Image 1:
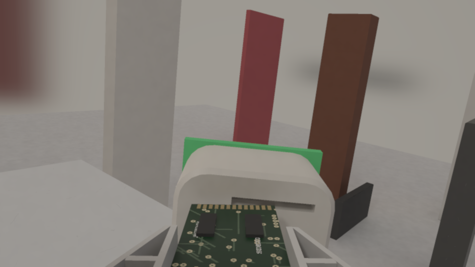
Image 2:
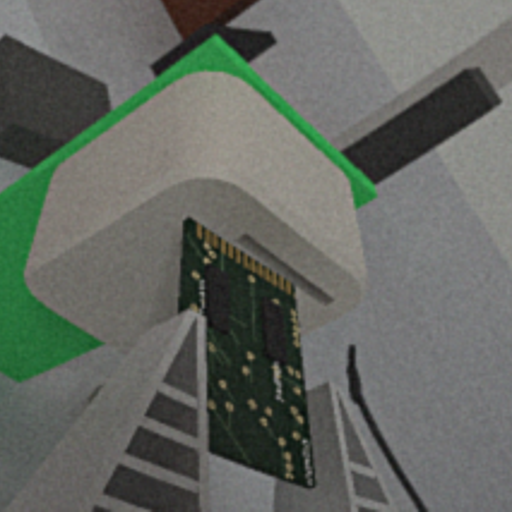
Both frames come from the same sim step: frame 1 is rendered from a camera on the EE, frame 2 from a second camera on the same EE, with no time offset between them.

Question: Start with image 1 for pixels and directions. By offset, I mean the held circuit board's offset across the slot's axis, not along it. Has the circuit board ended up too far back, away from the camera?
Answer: No
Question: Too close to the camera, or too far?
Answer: Too close.
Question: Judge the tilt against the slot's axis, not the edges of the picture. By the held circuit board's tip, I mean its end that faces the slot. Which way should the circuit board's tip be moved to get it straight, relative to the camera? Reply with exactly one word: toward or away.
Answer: toward
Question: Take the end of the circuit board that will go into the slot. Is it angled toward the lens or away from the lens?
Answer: Away from the lens
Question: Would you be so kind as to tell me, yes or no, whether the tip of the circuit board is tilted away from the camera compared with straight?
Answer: Yes
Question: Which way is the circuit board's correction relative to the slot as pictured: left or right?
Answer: Right
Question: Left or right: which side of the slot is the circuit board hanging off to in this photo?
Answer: left
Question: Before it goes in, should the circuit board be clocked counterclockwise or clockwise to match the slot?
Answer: clockwise
